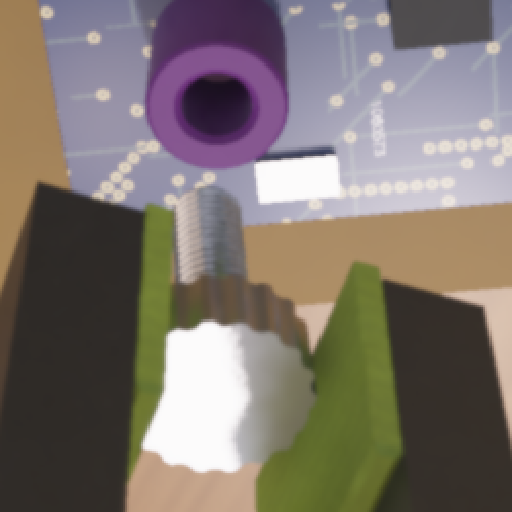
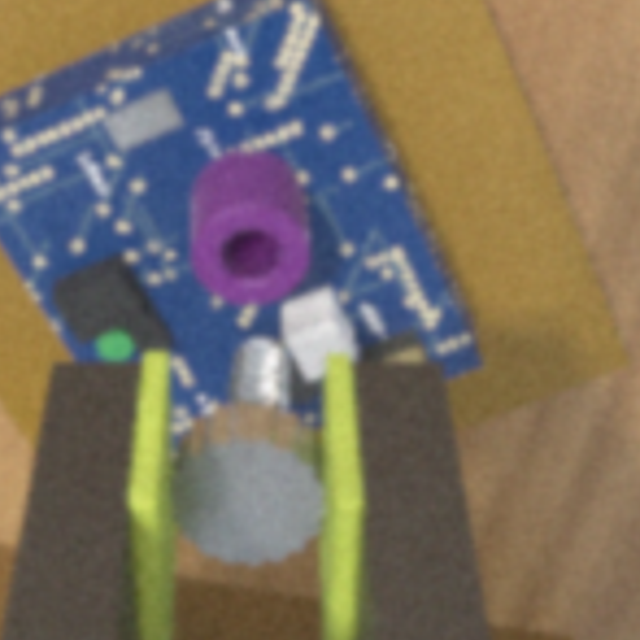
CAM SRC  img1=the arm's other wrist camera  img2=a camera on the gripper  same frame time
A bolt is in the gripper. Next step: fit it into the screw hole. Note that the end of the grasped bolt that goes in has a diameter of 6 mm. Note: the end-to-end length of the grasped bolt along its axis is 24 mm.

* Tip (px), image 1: [206, 213]
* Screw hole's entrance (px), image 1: [216, 107]
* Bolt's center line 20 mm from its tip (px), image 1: [217, 366]
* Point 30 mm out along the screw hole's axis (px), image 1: [211, 278]
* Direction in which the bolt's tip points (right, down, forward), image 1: [-0.05, -0.56, 0.83]
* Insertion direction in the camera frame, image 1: [0.01, -0.49, 0.87]
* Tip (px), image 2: [261, 363]
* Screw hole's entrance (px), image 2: [250, 258]
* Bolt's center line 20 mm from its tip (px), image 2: [249, 478]
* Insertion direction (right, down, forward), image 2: [-0.02, -0.56, 0.83]
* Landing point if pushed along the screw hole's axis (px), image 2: [256, 258]
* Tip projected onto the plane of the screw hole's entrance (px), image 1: [210, 105]
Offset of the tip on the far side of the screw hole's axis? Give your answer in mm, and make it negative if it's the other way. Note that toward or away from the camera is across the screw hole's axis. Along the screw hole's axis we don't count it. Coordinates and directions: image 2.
0
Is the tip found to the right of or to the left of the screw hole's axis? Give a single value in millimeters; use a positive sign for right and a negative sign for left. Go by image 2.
1
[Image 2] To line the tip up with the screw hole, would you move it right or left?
Left
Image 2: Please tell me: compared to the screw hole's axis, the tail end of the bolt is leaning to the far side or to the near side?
Near side
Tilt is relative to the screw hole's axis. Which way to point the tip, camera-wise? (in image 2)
Toward the camera.
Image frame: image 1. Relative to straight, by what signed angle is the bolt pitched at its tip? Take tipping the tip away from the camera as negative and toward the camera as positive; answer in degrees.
+5°
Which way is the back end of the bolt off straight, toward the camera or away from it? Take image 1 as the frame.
Away from the camera, by 5°.
